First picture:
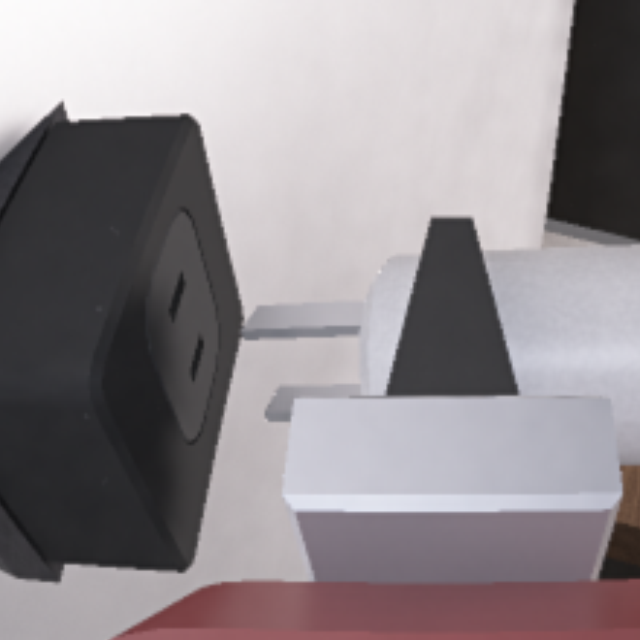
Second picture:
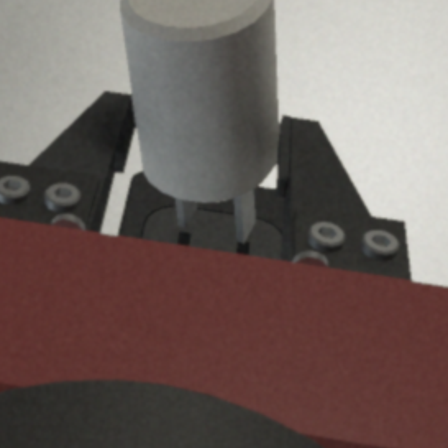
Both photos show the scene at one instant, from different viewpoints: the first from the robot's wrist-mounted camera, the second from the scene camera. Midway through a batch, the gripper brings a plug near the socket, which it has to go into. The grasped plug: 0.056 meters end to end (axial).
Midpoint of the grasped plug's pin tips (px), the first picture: [259, 364]
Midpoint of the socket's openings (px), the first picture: [187, 328]
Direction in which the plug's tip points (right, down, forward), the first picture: [-0.98, 0.02, 0.19]
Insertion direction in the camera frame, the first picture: [-1.00, -0.02, 0.00]
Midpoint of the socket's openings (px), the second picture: [213, 247]
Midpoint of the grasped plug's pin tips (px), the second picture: [216, 225]
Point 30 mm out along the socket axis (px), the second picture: [230, 133]
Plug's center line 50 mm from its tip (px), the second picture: [198, 18]
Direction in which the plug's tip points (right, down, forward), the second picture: [0.12, 0.79, 0.60]
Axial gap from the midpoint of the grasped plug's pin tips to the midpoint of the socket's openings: 11.5 mm
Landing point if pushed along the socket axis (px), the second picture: [210, 267]
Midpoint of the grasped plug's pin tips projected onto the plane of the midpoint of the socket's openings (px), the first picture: [178, 362]
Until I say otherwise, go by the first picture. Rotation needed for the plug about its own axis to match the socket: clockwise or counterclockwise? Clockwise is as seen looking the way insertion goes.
Counterclockwise
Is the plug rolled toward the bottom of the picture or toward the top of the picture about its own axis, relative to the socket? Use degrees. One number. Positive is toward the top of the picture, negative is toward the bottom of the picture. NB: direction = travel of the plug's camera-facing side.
17.7
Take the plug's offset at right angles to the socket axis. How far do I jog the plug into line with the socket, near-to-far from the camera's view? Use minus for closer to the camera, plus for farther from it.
+4.0 mm
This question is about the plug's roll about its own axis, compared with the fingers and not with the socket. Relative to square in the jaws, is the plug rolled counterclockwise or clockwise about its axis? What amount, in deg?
Clockwise, 17.3°
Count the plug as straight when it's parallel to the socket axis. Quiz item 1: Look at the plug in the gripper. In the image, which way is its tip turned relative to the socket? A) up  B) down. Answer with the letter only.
B
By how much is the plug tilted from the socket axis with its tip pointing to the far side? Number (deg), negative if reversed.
10.7
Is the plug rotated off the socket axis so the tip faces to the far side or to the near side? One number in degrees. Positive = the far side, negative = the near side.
10.7
